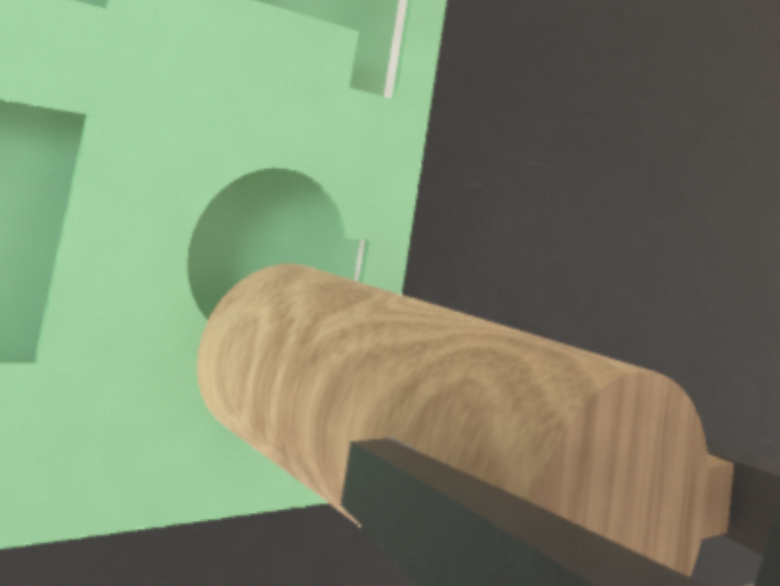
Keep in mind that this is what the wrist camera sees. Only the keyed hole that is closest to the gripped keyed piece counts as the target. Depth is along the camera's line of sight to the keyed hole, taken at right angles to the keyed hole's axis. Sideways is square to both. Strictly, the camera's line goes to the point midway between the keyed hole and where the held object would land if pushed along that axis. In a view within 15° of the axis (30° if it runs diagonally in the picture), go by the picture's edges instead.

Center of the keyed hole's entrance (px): (272, 254)
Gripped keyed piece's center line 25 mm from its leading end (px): (345, 381)
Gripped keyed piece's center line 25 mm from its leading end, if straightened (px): (345, 381)
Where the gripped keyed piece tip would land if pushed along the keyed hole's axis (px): (279, 348)
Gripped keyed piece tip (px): (279, 349)

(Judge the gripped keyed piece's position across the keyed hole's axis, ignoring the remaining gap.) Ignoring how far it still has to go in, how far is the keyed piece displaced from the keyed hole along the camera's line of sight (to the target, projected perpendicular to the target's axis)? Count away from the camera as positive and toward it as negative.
+10 mm

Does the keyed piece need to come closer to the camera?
Yes.
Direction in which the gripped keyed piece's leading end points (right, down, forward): [-0.64, 0.01, 0.77]
